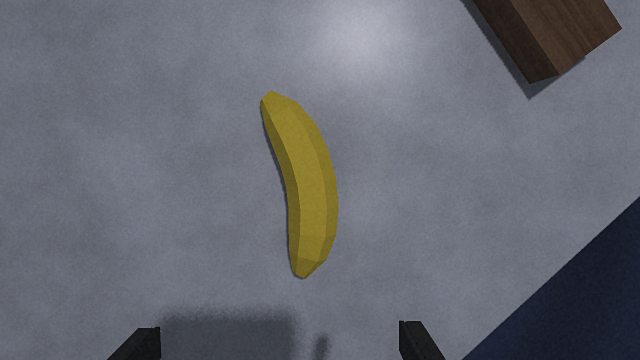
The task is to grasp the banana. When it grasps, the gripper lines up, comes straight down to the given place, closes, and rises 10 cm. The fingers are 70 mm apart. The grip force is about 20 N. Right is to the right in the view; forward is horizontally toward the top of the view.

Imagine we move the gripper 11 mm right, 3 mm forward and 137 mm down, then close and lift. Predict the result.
It's held firmly, and lifts cleanly.

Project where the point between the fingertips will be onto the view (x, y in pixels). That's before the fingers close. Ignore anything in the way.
[314, 231]
